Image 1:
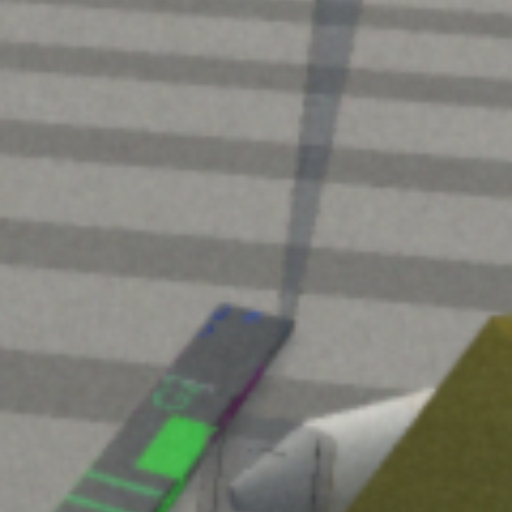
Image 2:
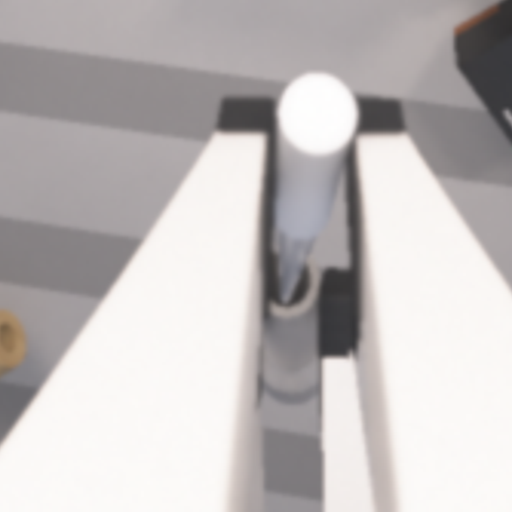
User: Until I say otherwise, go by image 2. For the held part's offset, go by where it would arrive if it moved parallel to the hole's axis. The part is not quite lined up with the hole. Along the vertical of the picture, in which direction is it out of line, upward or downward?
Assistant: Downward

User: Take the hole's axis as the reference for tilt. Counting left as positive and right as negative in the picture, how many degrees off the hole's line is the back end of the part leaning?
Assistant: -3°

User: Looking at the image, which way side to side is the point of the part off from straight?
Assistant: Left
